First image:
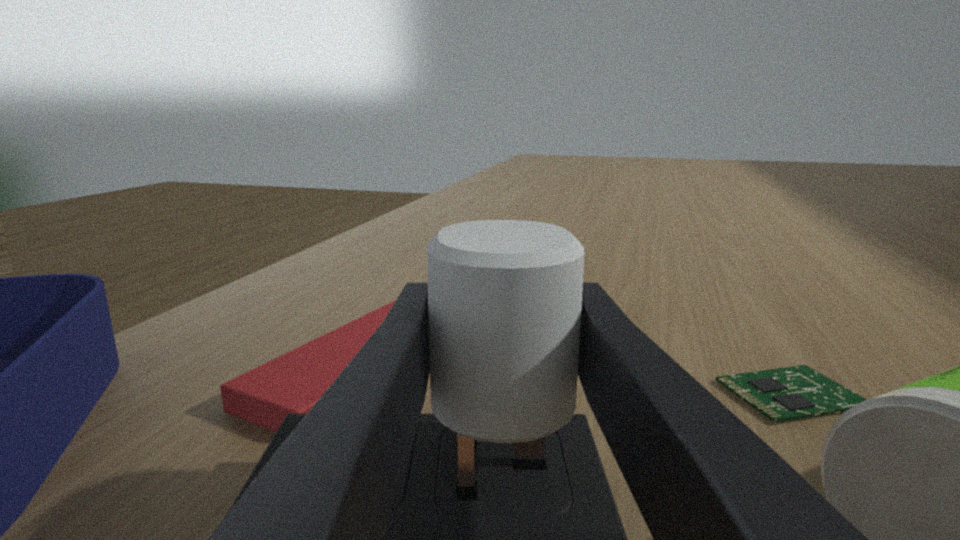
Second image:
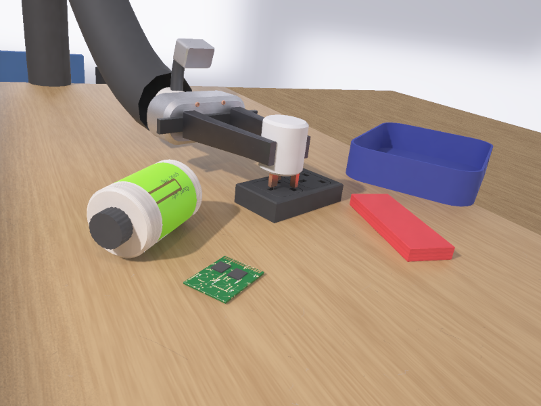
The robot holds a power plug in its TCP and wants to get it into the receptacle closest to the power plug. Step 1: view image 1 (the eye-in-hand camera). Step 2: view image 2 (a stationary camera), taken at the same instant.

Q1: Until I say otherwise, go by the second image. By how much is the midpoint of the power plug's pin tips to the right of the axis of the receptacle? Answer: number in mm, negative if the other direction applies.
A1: 0.4

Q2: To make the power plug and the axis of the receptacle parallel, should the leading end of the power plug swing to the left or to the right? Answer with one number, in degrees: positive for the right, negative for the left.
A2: 0

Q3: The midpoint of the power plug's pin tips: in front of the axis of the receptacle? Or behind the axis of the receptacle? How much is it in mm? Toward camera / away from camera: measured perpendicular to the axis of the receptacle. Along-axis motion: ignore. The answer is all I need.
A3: 0.3 mm in front

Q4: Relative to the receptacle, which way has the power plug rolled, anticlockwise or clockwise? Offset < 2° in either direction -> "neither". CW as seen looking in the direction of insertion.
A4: neither

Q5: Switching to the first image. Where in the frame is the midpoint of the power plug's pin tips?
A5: (501, 454)

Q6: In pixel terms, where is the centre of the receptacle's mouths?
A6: (501, 463)

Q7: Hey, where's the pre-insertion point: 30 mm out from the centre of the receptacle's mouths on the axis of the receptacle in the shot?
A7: (503, 364)

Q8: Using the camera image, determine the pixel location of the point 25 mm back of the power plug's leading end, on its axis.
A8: (502, 371)

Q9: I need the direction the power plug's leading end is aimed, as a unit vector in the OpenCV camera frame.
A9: [0.00, 0.96, 0.28]

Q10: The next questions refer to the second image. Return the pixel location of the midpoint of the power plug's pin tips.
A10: (278, 184)

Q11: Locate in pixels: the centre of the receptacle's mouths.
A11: (277, 187)

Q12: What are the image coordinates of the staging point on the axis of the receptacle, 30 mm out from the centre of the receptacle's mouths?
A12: (281, 156)

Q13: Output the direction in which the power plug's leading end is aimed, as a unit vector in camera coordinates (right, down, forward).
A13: [-0.11, 0.91, 0.39]

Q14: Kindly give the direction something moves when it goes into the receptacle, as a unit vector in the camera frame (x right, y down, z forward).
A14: [-0.11, 0.92, 0.39]

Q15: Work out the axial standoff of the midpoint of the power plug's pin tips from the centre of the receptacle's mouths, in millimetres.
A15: 2.6

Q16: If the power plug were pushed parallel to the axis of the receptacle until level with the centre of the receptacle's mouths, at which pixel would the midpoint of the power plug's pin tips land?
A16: (277, 187)

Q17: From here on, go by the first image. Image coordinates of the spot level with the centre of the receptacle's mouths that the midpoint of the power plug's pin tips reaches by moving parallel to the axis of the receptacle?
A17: (501, 462)

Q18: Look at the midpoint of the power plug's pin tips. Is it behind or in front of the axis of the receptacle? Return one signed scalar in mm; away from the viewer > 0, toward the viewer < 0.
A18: 0.5
